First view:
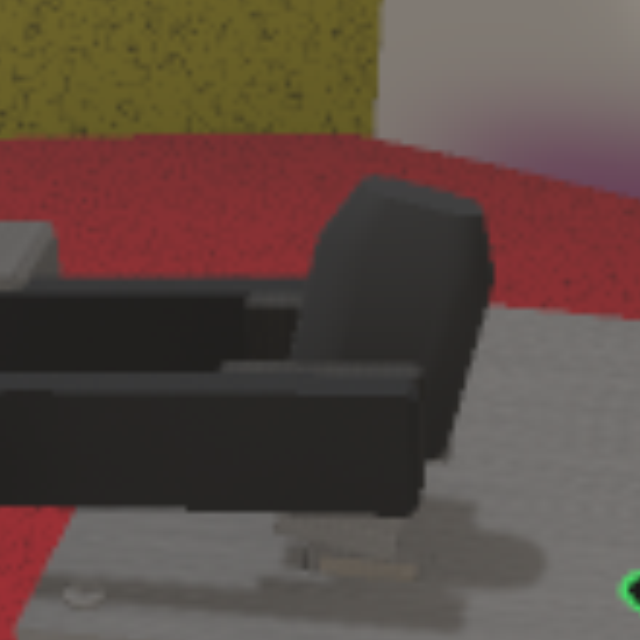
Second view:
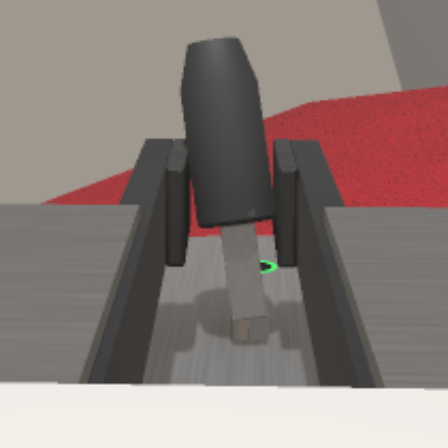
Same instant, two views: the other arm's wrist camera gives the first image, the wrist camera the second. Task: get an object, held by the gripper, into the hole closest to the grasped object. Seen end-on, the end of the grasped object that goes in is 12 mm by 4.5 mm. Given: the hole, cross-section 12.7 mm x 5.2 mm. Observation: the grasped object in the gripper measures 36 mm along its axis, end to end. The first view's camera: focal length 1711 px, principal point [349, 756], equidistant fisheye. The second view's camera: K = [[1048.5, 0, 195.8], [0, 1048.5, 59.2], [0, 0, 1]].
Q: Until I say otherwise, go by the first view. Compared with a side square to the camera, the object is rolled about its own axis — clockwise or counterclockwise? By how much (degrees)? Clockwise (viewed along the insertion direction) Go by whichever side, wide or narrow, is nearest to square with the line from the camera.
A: 0°

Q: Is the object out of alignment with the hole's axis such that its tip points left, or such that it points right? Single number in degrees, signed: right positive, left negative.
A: -12

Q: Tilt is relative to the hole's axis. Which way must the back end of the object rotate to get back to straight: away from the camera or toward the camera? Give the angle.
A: Toward the camera, 5°

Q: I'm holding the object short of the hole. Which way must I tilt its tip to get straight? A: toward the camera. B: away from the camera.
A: B

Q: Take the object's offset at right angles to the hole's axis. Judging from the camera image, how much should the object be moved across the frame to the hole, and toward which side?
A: 3.3 mm toward the right

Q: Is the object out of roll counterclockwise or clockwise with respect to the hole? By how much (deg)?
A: counterclockwise, 1°
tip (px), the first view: [334, 539]
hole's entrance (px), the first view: [366, 562]
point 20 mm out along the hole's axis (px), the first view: [372, 384]
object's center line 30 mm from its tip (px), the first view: [406, 258]
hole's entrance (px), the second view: [249, 324]
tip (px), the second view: [249, 314]
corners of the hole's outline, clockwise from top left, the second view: [231, 310], [268, 309], [269, 339], [228, 340]
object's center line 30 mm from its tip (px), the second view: [219, 90]
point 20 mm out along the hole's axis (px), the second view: [245, 178]
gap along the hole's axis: 2.5 mm
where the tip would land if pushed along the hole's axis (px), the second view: [250, 332]
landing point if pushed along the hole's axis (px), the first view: [333, 560]
